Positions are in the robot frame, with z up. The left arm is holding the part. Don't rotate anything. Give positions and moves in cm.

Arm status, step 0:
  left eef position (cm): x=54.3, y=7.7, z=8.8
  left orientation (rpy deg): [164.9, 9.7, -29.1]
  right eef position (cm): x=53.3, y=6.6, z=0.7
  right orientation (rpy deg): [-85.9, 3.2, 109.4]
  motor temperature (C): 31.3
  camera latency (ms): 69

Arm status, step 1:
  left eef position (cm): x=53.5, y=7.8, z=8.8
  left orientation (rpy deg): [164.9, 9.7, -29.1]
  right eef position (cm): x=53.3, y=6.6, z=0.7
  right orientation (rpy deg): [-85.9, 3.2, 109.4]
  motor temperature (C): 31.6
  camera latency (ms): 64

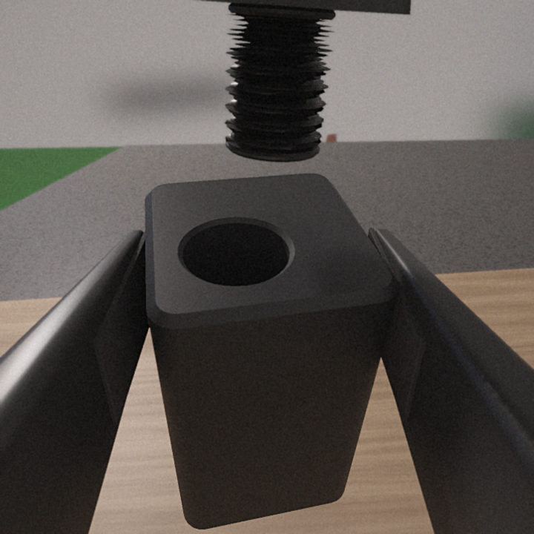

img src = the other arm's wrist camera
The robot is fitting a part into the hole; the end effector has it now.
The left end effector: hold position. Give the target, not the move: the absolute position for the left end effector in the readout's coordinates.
x=53.5, y=7.8, z=8.8
